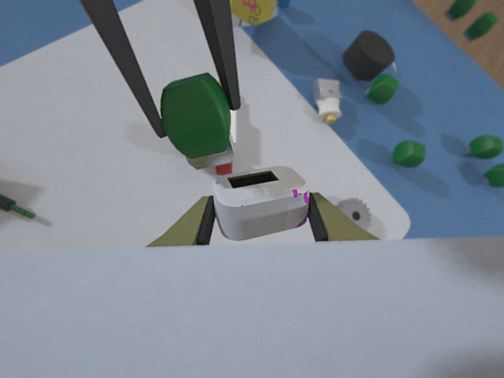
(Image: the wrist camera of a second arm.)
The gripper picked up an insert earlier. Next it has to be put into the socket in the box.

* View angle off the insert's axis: 66°
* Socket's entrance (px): (252, 179)
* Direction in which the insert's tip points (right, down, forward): [0.22, 0.82, 0.52]

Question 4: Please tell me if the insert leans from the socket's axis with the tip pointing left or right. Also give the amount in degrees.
Right, 12°

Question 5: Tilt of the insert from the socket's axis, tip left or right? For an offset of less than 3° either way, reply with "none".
Right
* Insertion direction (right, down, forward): [0.03, 0.87, 0.49]

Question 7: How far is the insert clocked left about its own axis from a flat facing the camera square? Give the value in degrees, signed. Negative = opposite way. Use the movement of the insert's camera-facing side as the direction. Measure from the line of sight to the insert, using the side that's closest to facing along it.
+13
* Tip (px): (214, 162)

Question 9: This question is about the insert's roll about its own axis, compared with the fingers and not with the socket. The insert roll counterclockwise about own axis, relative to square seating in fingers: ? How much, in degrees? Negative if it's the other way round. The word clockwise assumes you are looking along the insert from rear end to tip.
-26

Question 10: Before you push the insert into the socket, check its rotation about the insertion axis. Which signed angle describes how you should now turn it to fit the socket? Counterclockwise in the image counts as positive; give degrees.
+17°

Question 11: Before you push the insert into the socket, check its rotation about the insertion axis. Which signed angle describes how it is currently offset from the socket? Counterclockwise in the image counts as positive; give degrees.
-17°
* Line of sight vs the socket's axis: 63°
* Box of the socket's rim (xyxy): [229, 171, 277, 187]
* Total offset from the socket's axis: 13.5 mm
